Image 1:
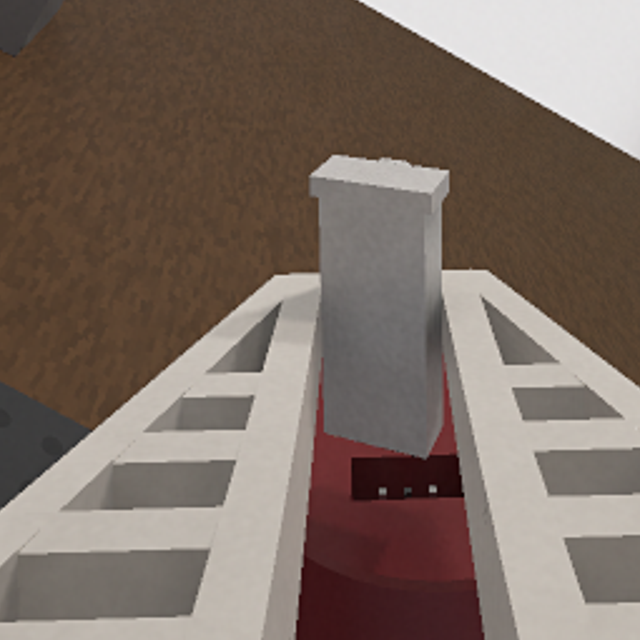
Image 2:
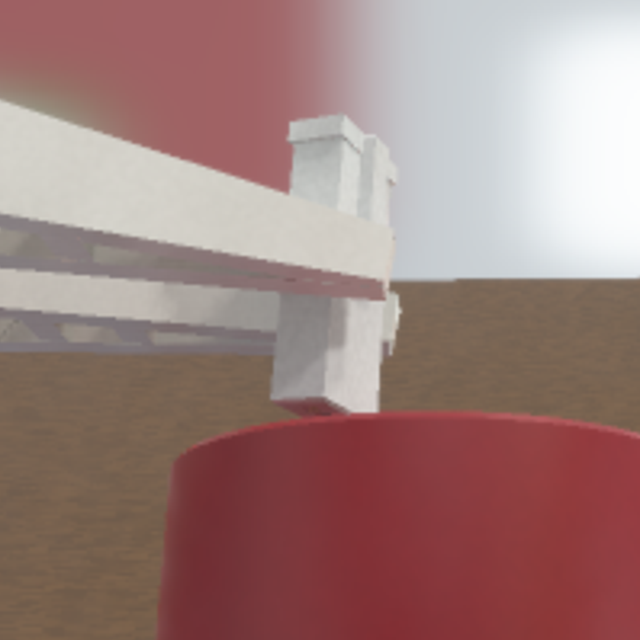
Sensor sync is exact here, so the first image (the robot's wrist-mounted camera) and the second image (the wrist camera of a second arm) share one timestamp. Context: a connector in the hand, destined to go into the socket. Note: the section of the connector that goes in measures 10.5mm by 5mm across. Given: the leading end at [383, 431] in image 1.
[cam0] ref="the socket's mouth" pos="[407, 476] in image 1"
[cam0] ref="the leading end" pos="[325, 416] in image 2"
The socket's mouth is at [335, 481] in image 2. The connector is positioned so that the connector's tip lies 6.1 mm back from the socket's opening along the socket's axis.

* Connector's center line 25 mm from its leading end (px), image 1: [380, 185]
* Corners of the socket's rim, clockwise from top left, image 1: [351, 457], [460, 453], [466, 497], [350, 501]
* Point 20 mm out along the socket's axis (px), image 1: [401, 291]
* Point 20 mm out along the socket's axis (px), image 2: [342, 258]
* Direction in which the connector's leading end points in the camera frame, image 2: [-0.04, 0.92, -0.39]
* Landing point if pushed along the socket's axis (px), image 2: [322, 486]
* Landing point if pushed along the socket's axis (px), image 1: [385, 487]
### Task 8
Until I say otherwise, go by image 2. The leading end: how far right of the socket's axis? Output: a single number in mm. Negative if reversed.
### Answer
-1.0
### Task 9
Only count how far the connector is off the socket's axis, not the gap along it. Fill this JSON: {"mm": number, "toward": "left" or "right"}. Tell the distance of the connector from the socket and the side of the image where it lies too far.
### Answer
{"mm": 1.0, "toward": "left"}
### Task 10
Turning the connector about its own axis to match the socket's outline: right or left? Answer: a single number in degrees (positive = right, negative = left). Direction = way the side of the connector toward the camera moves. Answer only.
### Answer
22
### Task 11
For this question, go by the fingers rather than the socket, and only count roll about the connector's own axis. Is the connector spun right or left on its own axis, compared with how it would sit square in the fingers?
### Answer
Left
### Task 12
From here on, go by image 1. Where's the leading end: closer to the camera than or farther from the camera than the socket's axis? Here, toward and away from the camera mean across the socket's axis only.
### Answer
Closer
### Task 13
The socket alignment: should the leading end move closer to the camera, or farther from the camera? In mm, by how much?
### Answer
Farther, 1.2 mm
